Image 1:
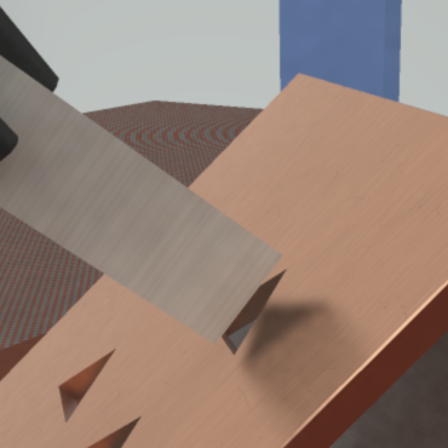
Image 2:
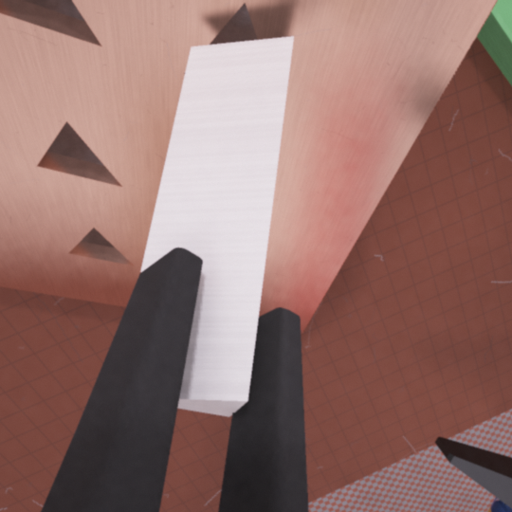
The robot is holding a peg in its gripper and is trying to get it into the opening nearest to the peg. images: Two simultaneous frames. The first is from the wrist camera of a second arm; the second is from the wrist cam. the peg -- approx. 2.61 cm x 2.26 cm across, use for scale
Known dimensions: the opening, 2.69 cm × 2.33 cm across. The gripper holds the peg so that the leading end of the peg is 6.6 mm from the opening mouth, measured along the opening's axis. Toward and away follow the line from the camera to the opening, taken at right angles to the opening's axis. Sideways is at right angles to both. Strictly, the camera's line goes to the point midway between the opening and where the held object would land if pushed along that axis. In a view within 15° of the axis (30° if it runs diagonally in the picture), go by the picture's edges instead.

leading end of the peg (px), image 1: (241, 289)
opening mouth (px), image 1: (242, 313)
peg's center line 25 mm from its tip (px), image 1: (157, 233)
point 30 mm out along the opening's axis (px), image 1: (157, 233)
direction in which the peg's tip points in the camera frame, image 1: [0.78, 0.51, 0.36]
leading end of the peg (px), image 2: (252, 70)
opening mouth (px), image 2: (237, 64)
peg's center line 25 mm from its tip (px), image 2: (239, 148)
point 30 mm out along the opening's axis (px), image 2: (222, 140)
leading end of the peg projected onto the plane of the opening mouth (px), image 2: (255, 54)
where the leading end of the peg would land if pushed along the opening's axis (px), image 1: (259, 306)

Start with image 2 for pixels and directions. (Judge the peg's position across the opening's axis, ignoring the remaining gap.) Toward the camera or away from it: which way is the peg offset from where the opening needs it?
Toward

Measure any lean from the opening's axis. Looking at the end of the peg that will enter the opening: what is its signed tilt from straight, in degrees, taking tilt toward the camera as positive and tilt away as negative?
9°

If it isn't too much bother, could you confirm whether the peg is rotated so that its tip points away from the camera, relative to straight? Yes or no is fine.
No

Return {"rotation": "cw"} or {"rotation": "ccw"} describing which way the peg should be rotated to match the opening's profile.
{"rotation": "ccw"}
